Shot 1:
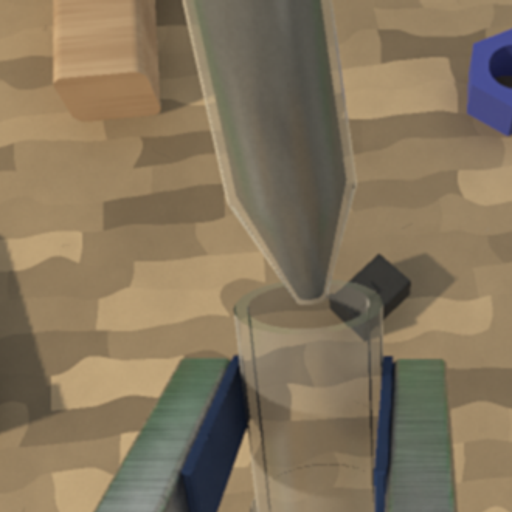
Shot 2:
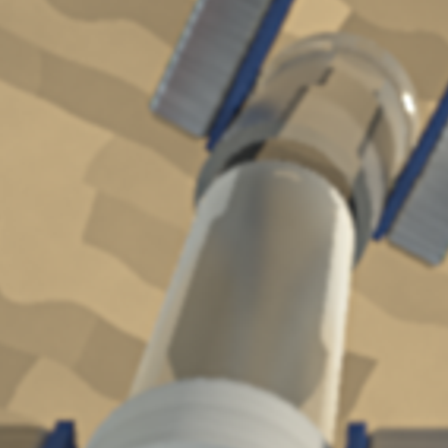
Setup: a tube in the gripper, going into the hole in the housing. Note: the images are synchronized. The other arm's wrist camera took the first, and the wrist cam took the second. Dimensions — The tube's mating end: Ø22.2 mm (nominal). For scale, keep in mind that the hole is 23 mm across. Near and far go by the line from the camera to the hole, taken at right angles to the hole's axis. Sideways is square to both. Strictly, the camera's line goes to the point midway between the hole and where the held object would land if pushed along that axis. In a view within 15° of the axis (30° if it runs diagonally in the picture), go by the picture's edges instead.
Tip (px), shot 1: (311, 298)
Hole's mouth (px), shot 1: (308, 304)
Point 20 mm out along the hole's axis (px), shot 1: (301, 199)
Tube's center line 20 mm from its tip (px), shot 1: (292, 190)
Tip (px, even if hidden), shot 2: (284, 188)
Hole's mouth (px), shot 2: (282, 212)
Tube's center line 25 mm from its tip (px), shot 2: (270, 251)
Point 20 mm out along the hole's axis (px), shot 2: (257, 257)
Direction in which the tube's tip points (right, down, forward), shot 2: [0.01, -0.47, 0.88]
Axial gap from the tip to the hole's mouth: 2.9 mm
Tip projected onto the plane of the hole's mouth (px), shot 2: (288, 182)
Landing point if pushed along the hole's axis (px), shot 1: (312, 313)
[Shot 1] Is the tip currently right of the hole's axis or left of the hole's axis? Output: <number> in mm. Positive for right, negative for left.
0.6
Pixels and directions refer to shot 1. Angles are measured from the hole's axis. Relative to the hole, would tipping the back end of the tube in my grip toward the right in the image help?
Yes
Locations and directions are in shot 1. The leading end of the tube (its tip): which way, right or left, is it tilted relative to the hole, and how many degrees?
Right, 6°
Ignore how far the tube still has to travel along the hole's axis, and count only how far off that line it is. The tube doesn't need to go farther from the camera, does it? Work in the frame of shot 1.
Yes, it does.
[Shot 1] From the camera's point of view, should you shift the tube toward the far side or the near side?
The far side
